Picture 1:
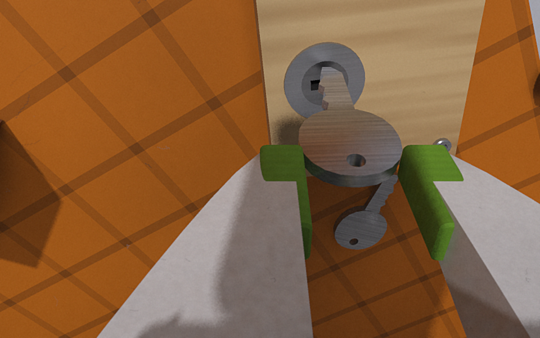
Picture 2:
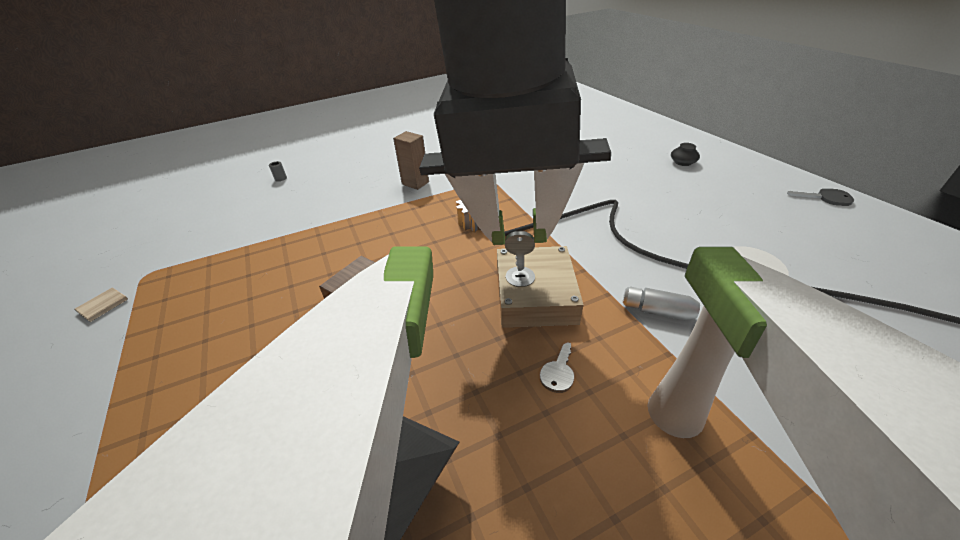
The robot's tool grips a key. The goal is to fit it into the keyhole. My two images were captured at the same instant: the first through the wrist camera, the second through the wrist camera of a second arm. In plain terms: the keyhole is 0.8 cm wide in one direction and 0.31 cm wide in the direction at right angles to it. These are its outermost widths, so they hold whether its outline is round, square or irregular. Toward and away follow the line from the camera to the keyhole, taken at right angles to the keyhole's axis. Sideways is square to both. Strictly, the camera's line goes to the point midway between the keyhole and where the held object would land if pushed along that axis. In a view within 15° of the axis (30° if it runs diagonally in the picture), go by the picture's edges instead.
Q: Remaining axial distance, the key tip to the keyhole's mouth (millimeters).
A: 2 mm

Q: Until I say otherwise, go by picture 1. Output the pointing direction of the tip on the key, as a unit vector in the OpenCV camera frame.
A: [-0.07, -0.70, 0.71]

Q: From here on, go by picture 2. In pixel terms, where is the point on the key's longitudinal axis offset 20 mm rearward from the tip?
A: (519, 252)

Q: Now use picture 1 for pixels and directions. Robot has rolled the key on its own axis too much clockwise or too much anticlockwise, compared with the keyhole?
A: clockwise

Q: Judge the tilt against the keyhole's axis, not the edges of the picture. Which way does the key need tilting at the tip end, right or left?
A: Left

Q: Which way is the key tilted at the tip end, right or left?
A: Right

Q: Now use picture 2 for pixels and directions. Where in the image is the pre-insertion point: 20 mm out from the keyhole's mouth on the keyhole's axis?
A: (521, 256)

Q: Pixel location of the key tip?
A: (519, 269)

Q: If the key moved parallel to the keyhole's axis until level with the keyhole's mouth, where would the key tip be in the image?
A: (519, 271)

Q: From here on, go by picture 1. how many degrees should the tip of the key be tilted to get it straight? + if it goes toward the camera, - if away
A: -8°

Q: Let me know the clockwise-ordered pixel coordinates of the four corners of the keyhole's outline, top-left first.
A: (310, 80), (339, 76), (339, 87), (310, 90)

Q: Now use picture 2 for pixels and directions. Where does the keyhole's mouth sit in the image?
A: (520, 276)

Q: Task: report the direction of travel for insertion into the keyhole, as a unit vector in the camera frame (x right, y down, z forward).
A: [0.04, 0.75, 0.66]

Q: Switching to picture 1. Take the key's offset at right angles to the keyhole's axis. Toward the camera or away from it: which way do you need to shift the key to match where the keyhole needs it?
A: Away

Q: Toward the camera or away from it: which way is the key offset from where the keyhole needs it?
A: Toward

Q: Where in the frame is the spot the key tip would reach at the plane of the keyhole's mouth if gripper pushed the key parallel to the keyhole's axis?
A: (324, 67)

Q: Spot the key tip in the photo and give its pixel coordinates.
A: (325, 70)

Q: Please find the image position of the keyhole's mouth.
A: (324, 83)

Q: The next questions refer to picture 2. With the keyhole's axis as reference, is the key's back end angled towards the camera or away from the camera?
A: Towards

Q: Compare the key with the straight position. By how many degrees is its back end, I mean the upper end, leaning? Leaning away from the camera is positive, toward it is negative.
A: -9°
